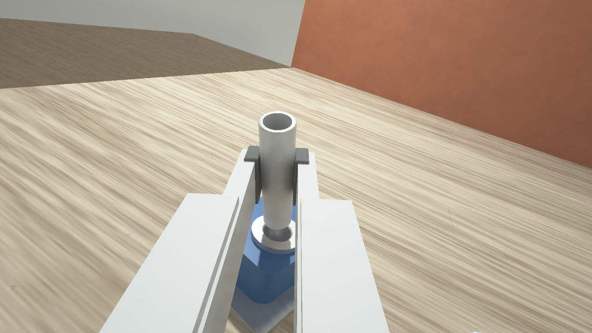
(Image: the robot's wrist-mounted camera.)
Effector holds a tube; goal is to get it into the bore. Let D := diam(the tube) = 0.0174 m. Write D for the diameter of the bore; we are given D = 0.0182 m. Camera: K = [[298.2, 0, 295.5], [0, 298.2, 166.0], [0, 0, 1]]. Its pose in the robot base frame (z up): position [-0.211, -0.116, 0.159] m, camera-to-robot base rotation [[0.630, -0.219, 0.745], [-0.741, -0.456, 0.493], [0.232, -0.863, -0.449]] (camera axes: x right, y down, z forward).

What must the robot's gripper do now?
Swing the tube's back end 8.6° right and 17.5° away from the camera, pivoting on its bottom. Shift the tube 2.1 mm right and 0.7 mm away from the camera. Then guide it straight in.
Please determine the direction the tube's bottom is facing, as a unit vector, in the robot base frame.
[0.33, 0.04, -0.94]
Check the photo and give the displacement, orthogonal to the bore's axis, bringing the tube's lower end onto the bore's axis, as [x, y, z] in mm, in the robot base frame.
[1.8, -1.4, 0.0]
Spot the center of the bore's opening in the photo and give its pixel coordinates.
x=277, y=230
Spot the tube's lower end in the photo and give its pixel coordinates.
x=277, y=217
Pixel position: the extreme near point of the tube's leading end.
x=275, y=229
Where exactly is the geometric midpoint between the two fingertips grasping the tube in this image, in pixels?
x=278, y=168
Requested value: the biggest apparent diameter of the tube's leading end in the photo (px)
28 px
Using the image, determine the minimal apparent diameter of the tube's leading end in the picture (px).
23 px
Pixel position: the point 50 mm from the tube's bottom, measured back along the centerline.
x=277, y=157
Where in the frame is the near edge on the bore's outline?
x=275, y=240
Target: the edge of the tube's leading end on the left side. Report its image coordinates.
x=263, y=215
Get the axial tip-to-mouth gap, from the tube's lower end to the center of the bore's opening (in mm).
10.3 mm
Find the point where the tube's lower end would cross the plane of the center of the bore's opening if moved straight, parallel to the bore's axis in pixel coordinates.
x=274, y=230
